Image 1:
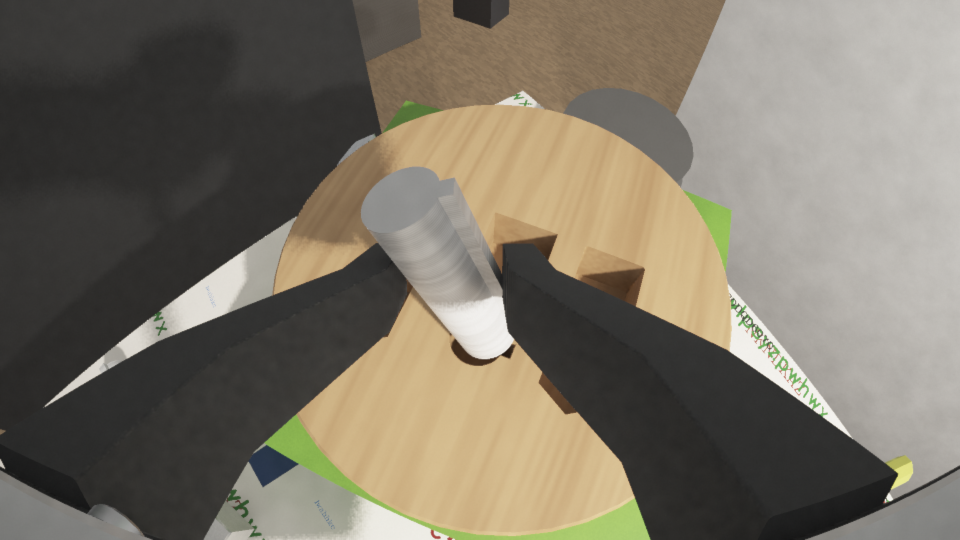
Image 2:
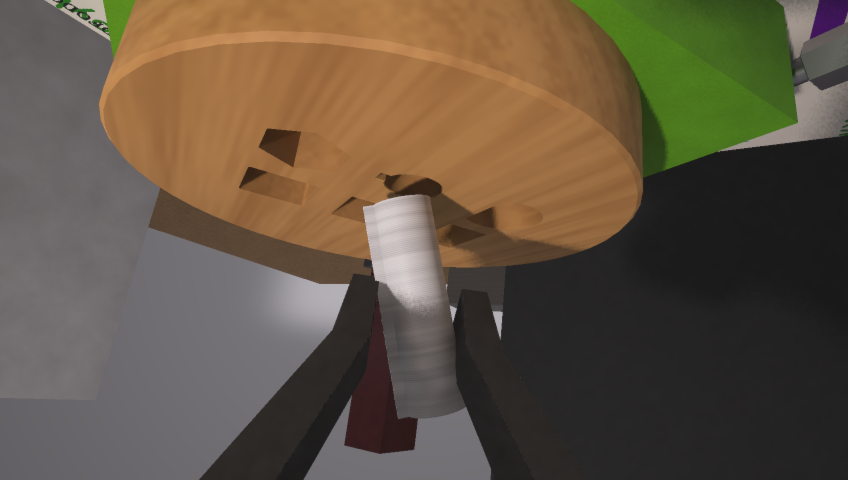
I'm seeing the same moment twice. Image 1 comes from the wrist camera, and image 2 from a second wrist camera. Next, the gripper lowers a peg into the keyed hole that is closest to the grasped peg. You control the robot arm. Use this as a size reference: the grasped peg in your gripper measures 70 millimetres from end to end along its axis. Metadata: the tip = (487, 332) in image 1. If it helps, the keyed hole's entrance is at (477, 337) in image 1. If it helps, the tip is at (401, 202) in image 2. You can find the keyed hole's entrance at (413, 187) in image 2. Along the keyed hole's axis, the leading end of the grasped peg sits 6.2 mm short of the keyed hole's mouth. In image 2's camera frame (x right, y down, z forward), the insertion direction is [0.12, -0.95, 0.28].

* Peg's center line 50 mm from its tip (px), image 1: (431, 248)
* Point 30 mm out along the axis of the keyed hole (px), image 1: (477, 307)
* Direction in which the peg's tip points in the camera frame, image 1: [0.30, 0.54, 0.78]
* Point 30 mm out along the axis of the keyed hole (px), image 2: (402, 270)
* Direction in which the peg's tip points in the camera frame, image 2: [-0.18, -0.98, 0.11]
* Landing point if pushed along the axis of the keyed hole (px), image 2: (403, 185)
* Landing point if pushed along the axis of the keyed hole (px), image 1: (487, 337)
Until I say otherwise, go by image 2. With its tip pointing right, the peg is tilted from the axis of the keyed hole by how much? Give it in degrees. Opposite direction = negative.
-18
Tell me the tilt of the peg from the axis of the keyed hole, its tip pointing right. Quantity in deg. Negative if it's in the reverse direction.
-18
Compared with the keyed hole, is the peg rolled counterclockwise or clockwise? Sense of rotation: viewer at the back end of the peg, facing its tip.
Counterclockwise
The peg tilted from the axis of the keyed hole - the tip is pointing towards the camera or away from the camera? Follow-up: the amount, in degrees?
Towards, 9 deg
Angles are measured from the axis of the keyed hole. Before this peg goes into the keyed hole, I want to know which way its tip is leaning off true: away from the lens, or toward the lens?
Toward the lens
